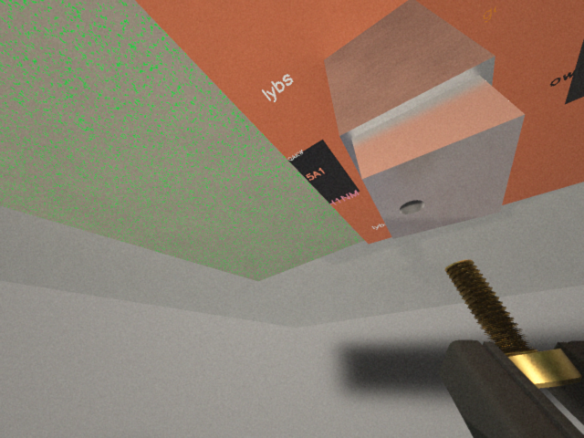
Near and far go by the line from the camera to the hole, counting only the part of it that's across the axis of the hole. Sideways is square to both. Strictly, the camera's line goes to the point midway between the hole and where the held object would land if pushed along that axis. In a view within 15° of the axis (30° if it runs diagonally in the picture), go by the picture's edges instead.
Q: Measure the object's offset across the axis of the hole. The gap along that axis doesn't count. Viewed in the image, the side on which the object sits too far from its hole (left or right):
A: Right

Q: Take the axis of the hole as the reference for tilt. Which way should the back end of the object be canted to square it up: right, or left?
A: It should be canted left.

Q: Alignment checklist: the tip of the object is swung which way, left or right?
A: left

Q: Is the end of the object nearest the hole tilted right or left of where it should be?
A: left
